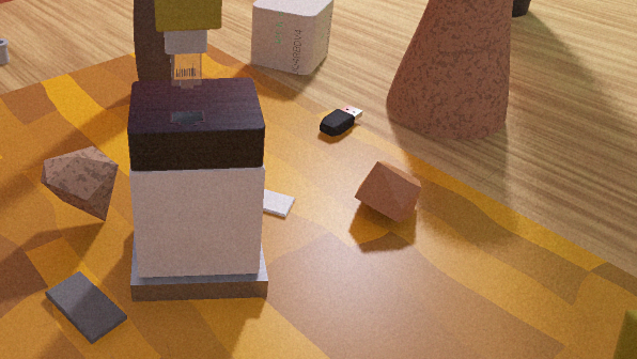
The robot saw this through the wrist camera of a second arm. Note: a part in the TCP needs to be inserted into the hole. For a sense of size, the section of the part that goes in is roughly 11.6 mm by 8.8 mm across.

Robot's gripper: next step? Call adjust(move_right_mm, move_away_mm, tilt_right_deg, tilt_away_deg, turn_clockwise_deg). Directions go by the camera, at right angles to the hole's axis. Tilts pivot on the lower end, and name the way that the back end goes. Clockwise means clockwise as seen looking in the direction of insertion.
adjust(0.0, -0.1, 0, 1, 1)
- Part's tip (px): (186, 81)
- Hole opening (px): (187, 116)
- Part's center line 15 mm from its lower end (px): (185, 47)
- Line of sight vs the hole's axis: 58.2°
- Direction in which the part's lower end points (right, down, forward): [0.03, 0.83, 0.56]
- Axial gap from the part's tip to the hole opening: 1.6 cm
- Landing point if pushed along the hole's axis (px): (187, 116)
